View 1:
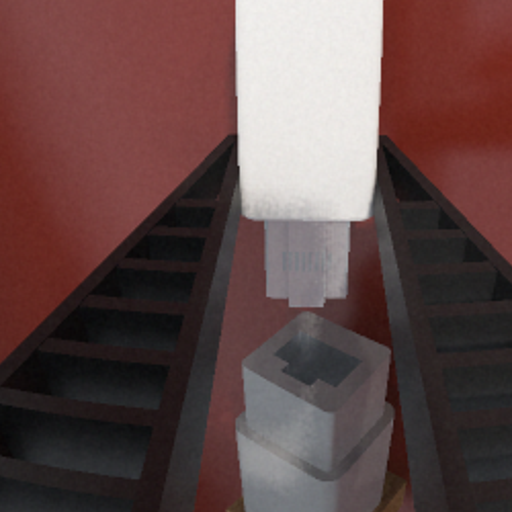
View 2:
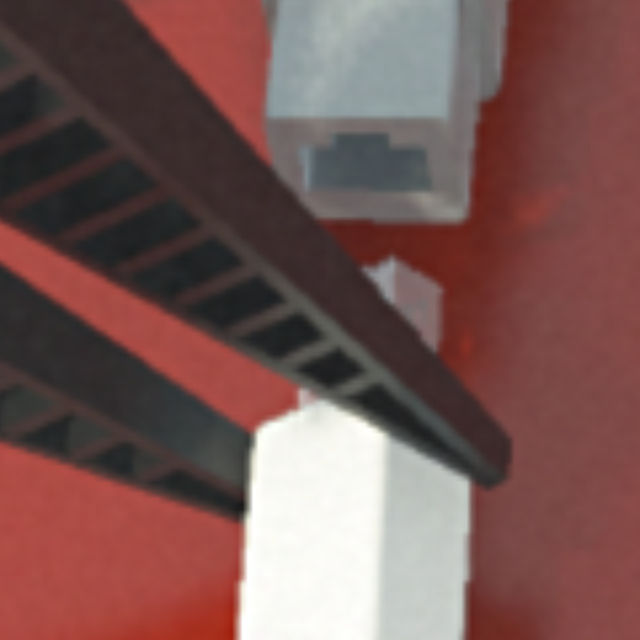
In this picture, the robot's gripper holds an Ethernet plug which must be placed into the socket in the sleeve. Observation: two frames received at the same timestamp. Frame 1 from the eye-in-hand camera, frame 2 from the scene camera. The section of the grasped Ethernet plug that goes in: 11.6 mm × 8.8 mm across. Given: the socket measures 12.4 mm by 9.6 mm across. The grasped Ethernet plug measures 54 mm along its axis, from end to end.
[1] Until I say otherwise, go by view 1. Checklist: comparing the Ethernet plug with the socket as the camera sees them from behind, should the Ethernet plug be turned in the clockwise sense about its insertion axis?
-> Yes
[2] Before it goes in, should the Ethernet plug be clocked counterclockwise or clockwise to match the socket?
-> clockwise
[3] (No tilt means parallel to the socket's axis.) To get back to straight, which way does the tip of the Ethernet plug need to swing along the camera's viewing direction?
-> Away from the camera
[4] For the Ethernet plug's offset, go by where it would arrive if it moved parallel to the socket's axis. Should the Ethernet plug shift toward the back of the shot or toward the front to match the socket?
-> Toward the front
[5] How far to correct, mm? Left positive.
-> -1.9 mm
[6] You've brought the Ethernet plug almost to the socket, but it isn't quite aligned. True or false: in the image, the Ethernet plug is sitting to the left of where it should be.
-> True
